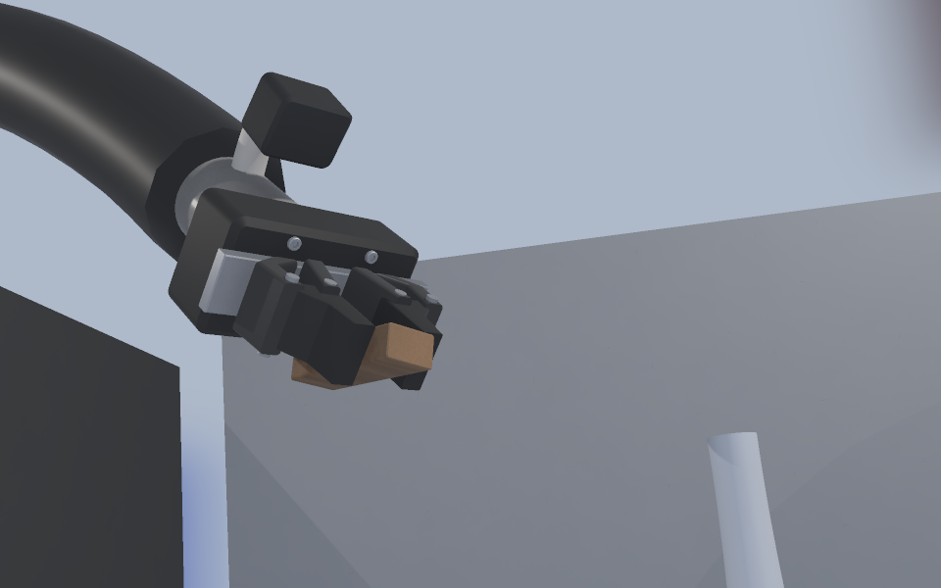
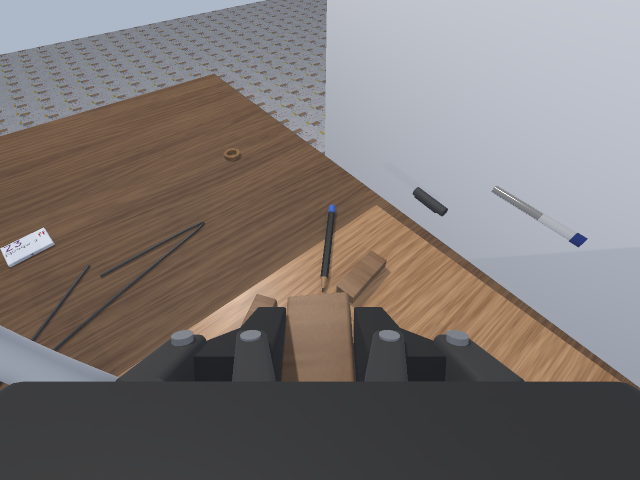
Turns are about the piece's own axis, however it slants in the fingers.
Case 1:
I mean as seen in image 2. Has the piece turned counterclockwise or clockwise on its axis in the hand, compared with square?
Counterclockwise

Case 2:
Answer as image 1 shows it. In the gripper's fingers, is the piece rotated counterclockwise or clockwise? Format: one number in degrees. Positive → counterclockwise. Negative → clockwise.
-8.3
